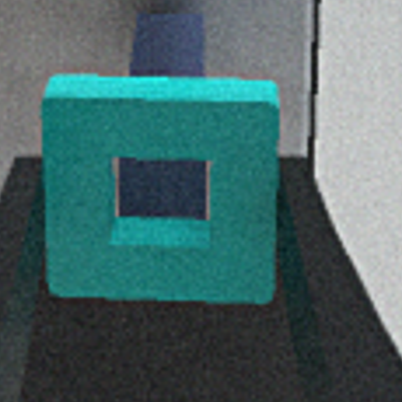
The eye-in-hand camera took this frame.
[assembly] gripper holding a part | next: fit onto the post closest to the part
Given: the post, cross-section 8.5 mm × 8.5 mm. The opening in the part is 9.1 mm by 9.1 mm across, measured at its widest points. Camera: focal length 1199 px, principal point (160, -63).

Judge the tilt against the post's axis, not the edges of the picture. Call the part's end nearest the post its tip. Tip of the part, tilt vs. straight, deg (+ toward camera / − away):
4°
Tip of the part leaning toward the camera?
Yes
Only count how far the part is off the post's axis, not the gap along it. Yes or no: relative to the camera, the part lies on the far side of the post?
No
